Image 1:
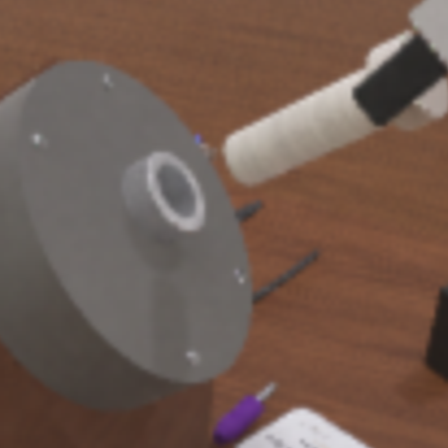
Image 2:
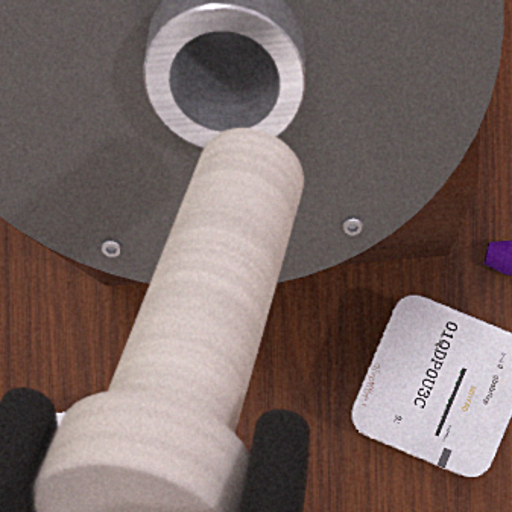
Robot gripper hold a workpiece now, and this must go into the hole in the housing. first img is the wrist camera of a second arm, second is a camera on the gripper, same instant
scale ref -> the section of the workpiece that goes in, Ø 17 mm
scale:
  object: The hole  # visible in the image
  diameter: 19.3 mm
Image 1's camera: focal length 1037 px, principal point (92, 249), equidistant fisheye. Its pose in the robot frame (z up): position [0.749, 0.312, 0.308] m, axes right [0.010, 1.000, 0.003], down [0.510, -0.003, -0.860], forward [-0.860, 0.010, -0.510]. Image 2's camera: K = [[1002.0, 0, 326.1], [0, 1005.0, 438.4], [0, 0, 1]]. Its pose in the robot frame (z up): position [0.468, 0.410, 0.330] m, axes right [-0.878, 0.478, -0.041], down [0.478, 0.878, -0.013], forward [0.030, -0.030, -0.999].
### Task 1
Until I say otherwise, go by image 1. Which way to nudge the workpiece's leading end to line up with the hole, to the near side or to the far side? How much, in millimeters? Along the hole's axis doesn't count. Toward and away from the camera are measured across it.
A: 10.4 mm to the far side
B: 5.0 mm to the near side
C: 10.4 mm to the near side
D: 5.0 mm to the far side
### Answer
B
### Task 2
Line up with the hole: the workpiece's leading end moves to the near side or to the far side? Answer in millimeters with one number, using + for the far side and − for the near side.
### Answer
-5.0
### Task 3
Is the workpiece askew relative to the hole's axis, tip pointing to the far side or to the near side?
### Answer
Far side
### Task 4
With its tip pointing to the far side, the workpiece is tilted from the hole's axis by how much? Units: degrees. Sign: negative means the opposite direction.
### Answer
11
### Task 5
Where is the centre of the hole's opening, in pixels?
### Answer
(177, 190)
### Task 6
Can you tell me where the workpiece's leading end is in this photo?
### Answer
(244, 160)
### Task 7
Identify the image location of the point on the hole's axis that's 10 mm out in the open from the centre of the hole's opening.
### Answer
(201, 177)
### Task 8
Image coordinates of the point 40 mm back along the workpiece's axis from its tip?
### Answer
(344, 112)
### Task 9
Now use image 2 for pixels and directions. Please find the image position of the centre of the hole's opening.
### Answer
(224, 83)
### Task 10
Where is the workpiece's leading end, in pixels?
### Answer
(251, 174)
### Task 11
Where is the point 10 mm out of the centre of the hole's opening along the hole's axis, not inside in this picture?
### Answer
(223, 116)
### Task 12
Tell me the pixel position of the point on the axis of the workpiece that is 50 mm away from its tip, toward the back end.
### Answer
(173, 408)
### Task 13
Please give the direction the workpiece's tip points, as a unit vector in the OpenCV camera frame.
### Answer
[0.16, -0.77, 0.62]
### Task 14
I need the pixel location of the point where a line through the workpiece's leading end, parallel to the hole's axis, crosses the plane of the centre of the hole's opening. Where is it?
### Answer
(252, 93)
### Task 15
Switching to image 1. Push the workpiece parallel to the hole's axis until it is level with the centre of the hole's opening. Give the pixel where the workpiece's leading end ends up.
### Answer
(186, 190)
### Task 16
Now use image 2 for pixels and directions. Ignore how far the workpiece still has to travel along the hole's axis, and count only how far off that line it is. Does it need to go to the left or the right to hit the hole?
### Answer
left
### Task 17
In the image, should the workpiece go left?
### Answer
Yes
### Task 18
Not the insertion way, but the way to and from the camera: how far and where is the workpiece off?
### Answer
1.5 mm too far from the camera
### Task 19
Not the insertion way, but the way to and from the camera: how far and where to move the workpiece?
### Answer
1.5 mm closer to the camera
